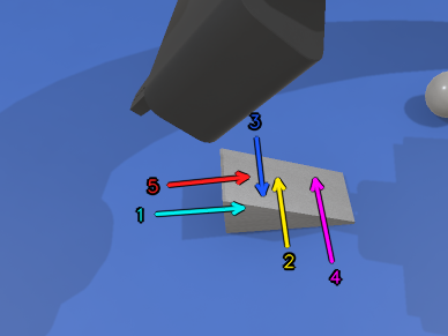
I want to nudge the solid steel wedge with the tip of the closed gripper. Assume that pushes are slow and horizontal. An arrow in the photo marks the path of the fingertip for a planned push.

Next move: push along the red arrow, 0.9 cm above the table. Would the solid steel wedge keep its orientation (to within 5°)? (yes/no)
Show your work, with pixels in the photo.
The push goes from [169, 185] to [247, 176].
In the photo, it goes mostly right.
The center of mass is at [269, 193]. Projected to the push's height, it's at [268, 197].
The push's line passes above the center of mass.
Pushing right, above the center of mass, turns it clockwise.
Answer: no
